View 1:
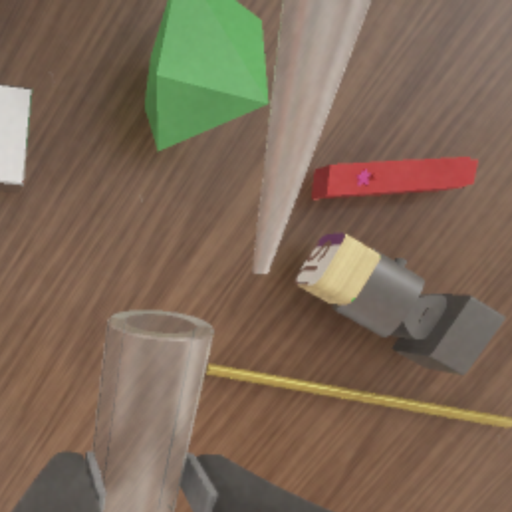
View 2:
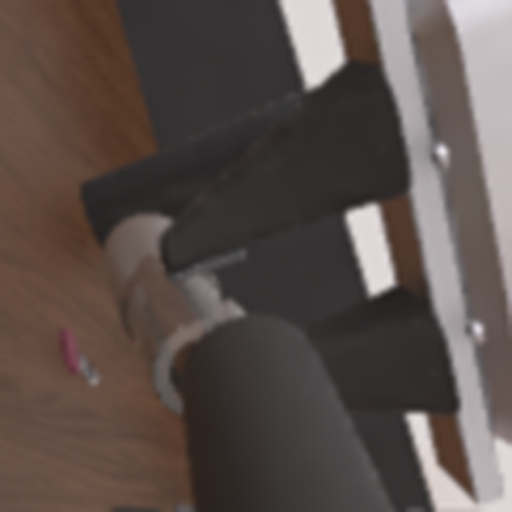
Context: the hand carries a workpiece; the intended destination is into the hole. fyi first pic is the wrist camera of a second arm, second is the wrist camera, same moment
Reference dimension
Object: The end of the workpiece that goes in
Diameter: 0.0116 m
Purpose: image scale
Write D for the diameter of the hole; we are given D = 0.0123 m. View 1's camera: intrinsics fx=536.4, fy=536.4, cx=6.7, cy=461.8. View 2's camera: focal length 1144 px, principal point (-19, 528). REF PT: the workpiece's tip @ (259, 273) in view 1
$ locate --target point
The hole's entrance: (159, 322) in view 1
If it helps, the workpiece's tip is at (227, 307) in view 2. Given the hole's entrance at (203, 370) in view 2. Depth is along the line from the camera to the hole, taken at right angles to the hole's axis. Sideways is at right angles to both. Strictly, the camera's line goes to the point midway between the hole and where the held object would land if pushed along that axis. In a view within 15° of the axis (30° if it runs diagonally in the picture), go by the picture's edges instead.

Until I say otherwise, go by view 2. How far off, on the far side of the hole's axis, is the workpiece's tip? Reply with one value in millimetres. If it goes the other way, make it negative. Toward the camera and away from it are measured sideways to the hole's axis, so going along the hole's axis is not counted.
-11.0

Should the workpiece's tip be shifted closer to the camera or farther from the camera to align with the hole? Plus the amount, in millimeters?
11.0 mm farther

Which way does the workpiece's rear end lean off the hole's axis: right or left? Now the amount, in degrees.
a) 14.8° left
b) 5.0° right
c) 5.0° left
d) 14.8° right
c

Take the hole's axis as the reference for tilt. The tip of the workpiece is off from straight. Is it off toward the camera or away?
away

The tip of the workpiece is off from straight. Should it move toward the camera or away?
toward
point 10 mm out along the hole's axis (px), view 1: (169, 263)
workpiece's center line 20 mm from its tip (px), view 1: (295, 126)
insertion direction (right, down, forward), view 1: [-0.02, 0.86, 0.50]
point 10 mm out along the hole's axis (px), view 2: (213, 389)
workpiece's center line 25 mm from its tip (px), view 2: (240, 352)
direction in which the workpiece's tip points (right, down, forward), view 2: [0.12, -0.43, 0.89]
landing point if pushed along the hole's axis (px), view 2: (217, 291)
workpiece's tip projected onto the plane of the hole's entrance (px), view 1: (244, 334)

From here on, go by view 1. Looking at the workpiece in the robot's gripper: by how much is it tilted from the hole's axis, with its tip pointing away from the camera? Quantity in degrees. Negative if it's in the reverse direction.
-6.1

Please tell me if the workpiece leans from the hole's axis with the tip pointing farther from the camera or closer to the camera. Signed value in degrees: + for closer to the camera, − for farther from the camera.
6.1

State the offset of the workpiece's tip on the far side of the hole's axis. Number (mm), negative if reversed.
-1.1
